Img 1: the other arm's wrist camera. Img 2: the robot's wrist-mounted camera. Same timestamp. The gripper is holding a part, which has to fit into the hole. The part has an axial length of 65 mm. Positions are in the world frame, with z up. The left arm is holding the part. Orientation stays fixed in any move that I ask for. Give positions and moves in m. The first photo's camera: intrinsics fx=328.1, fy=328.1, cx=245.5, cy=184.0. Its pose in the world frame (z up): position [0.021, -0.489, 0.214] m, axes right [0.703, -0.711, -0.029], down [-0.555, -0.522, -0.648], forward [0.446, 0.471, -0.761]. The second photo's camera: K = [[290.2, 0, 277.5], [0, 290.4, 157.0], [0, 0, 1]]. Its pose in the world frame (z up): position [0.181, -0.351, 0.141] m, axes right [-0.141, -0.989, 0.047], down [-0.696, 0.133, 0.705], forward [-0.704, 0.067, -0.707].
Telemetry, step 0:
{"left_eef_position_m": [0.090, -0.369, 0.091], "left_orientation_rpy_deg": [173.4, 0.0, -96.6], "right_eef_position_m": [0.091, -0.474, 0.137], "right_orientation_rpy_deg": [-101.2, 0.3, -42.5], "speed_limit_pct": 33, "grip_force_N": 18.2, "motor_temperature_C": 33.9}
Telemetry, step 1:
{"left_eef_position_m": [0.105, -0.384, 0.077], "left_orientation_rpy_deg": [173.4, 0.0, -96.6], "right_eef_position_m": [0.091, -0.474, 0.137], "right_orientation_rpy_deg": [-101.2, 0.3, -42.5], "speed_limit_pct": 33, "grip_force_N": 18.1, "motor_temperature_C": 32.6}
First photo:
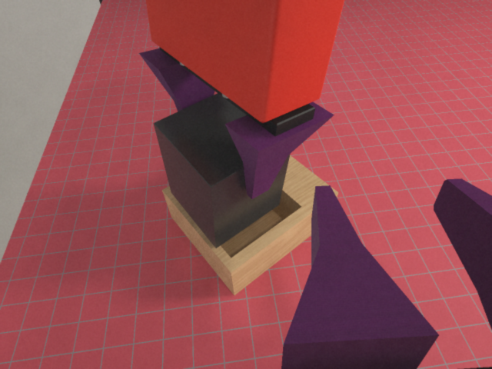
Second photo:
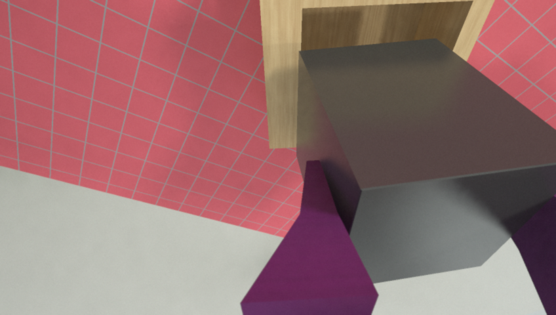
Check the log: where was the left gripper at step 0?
[0.090, -0.369, 0.091]

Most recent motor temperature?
32.6 C

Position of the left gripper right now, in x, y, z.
[0.105, -0.384, 0.077]
